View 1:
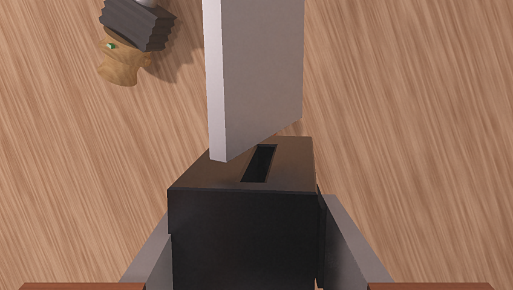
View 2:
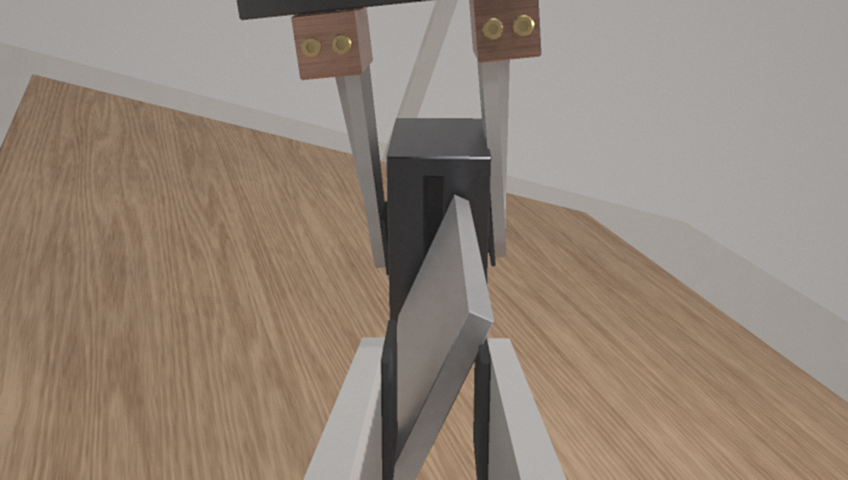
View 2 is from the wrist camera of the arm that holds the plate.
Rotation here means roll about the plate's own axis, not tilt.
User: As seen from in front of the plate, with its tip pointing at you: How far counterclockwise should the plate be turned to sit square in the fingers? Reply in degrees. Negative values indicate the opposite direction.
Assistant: -24

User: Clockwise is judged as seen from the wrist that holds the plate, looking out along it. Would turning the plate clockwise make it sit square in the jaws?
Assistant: no
